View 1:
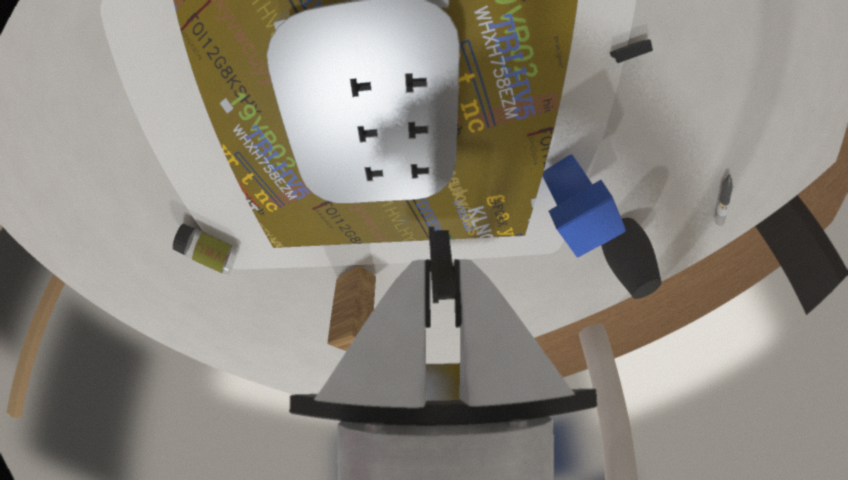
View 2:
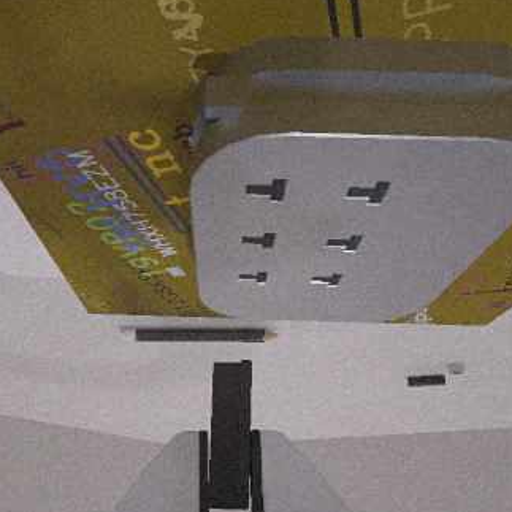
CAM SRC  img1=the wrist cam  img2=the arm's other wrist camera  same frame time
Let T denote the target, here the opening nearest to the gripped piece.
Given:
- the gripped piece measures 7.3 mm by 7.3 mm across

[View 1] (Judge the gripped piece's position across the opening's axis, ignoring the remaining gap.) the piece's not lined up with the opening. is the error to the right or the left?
to the right
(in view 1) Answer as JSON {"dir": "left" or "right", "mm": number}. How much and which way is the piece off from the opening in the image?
{"dir": "right", "mm": 5.9}
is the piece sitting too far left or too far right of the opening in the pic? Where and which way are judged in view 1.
too far right
